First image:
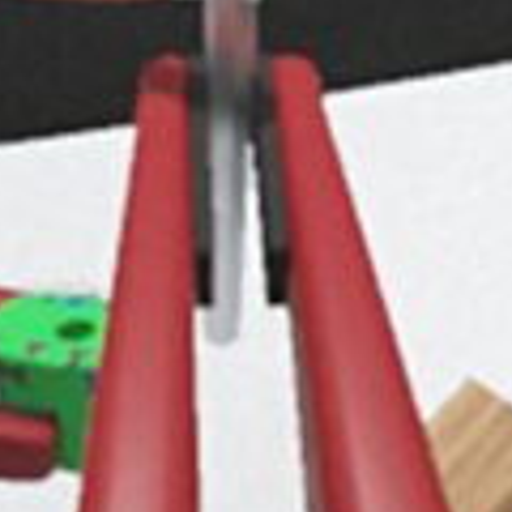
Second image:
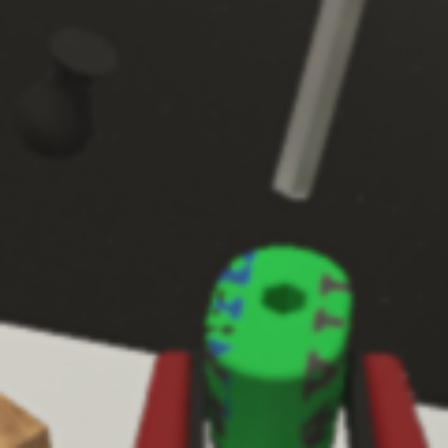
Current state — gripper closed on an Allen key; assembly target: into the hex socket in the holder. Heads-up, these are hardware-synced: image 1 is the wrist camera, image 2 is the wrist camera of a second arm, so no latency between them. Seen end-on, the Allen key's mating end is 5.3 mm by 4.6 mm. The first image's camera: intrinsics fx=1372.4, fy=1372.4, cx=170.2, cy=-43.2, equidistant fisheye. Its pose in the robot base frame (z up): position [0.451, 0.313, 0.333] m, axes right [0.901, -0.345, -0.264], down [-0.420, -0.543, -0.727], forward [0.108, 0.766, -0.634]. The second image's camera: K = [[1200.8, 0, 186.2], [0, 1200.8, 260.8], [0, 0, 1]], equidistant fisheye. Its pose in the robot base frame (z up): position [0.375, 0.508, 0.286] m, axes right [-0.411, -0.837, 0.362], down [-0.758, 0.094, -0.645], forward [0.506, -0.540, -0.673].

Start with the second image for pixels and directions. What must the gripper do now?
Tilt the Allen key's tail end 12° left and 10° closer to the camera, pivoting on its tip. Roll it 2° counterclockwise, as seen from its tail end. Move the Allen key 2.0 cm closer to the camera. Then slide it straight in.
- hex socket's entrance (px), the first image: (75, 328)
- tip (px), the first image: (220, 334)
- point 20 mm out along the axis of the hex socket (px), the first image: (51, 194)
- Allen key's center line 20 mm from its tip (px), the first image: (225, 219)
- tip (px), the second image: (291, 189)
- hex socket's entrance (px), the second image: (284, 297)
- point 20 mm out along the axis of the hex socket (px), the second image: (288, 157)
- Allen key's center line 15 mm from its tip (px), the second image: (321, 84)
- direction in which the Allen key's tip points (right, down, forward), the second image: [-0.20, 0.83, 0.51]
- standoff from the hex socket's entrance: 0.1 cm
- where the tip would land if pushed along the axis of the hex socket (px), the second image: (291, 195)
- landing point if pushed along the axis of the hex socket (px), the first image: (221, 340)
